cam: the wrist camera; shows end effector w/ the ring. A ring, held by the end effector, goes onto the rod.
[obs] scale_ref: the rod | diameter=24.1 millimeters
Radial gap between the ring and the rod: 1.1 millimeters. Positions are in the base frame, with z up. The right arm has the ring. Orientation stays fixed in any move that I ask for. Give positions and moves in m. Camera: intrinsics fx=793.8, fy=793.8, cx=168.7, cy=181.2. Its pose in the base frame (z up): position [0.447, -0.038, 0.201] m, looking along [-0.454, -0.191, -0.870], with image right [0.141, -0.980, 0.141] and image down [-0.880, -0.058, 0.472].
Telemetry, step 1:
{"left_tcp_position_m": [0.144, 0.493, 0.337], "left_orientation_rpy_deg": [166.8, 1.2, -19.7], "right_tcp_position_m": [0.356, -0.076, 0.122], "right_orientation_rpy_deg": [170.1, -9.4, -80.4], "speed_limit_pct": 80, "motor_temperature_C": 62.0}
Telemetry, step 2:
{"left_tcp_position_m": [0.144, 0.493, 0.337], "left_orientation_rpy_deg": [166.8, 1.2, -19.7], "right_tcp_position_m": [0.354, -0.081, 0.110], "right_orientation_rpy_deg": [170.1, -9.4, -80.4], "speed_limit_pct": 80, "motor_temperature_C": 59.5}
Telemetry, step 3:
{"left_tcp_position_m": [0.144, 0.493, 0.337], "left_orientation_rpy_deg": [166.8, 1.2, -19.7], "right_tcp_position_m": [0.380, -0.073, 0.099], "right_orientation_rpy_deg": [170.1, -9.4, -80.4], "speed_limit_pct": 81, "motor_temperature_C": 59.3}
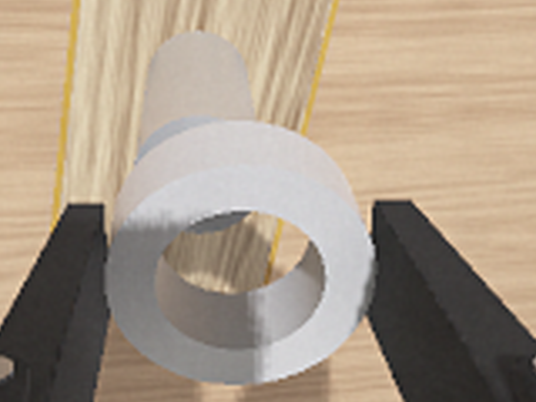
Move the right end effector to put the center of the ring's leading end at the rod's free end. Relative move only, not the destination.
[0.003, 0.004, -0.014]
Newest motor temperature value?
59.3 C
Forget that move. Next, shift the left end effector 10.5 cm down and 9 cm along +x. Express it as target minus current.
[0.090, 0.000, -0.105]
